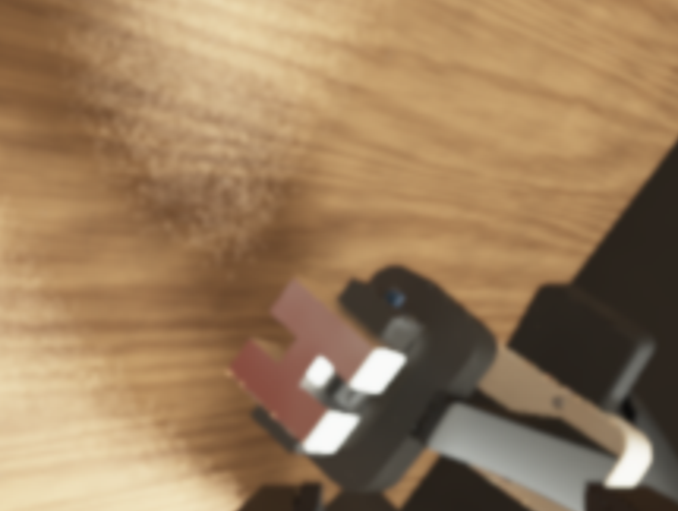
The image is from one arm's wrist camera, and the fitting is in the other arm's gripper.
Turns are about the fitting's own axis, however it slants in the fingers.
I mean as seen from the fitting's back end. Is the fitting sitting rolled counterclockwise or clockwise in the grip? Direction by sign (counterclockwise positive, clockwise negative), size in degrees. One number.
6.2
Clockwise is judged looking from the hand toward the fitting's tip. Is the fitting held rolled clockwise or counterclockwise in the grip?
Counterclockwise
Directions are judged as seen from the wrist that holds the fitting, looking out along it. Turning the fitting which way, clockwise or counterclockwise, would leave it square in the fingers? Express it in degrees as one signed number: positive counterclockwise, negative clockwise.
-6.2
